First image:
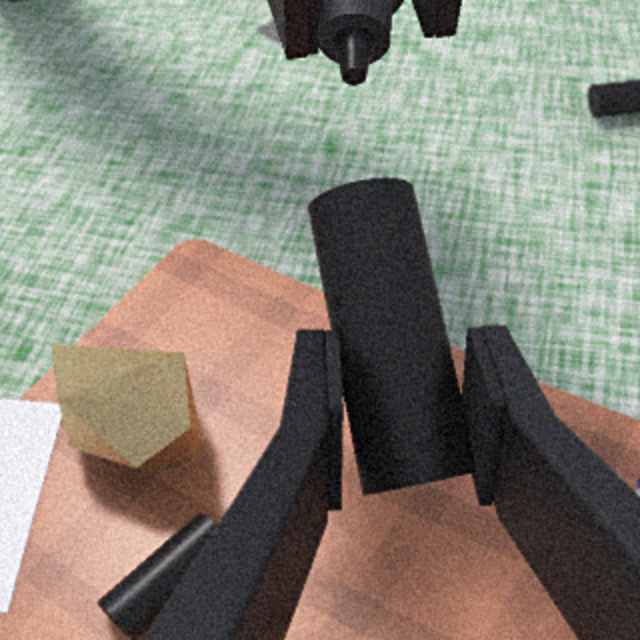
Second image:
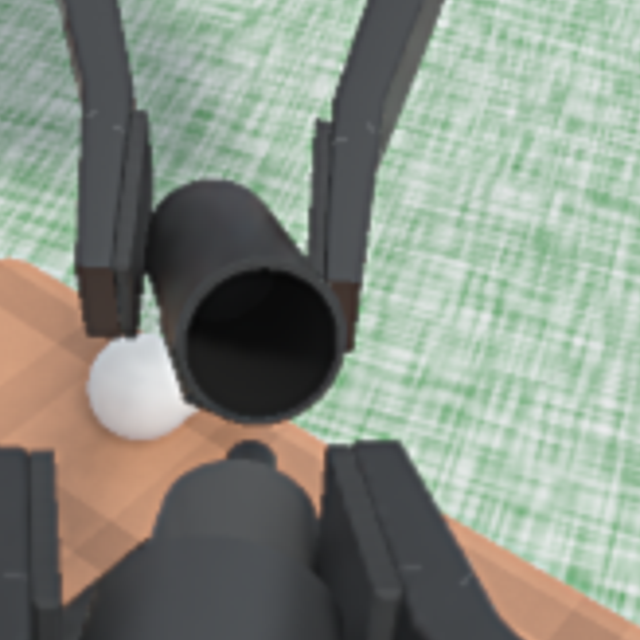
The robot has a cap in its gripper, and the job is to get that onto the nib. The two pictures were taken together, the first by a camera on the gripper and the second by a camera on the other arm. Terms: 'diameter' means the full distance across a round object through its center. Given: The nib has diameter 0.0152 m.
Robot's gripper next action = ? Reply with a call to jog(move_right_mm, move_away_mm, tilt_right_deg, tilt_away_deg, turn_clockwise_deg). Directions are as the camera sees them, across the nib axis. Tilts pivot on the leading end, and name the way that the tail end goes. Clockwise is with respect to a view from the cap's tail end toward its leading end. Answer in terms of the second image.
jog(1.1, -3.2, 11, -19, 0)

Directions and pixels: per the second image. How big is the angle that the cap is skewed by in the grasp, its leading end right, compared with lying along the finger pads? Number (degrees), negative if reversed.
+10.0

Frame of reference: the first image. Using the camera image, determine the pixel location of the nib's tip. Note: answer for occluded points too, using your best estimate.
(353,76)

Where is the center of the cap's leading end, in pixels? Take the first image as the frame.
(360,197)

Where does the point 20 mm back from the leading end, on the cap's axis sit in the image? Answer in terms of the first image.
(385,315)

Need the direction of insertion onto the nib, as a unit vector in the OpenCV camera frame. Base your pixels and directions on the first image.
[0.05, -0.75, 0.66]

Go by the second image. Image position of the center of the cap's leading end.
(261,343)

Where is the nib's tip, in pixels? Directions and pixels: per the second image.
(251,460)

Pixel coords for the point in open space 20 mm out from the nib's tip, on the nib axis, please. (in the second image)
(273,342)

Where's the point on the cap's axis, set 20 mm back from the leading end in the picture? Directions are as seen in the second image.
(237,297)

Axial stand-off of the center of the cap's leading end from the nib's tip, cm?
2.46 cm

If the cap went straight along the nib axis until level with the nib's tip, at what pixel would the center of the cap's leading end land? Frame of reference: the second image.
(233,486)

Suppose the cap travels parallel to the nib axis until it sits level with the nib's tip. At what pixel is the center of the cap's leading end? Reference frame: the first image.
(361,89)
